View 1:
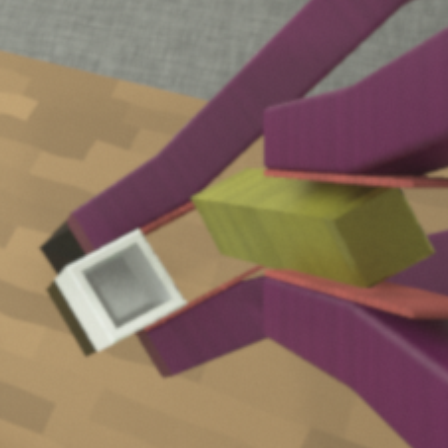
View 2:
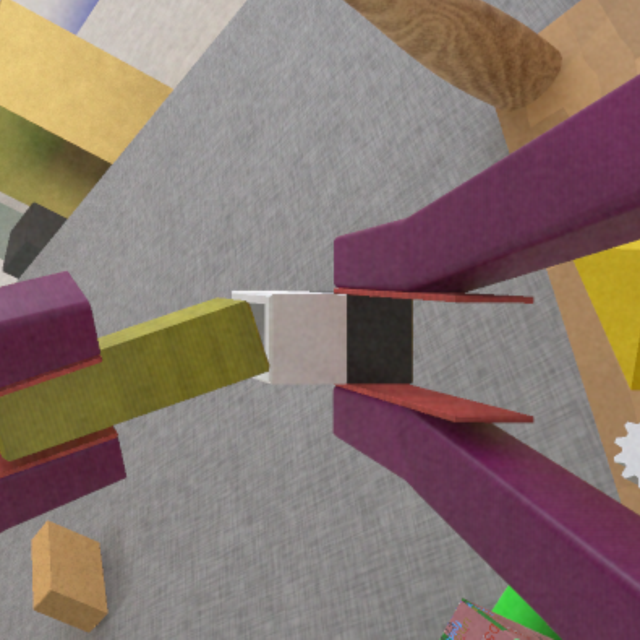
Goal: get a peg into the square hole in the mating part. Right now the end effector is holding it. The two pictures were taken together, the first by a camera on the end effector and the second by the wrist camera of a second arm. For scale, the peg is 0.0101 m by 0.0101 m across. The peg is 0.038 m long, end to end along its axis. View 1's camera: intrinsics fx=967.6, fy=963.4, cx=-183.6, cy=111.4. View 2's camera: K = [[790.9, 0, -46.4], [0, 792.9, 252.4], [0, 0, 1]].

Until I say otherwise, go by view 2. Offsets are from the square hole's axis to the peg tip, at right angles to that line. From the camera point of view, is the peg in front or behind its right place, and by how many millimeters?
In front, 18.2 mm
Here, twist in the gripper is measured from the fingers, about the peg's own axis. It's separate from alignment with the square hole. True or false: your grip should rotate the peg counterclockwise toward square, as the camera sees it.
False
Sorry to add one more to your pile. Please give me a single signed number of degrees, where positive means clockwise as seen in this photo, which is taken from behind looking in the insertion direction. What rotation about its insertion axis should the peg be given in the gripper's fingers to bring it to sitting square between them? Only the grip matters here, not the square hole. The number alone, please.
28
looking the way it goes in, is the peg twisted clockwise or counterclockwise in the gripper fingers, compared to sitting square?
counterclockwise
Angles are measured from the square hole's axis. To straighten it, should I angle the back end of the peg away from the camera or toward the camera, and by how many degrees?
Toward the camera, 4 degrees
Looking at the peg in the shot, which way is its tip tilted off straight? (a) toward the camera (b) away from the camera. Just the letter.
a
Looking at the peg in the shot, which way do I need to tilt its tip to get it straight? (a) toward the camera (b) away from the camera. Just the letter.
b
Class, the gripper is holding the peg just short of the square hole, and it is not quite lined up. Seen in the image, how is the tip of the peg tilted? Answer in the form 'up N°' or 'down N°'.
up 19°
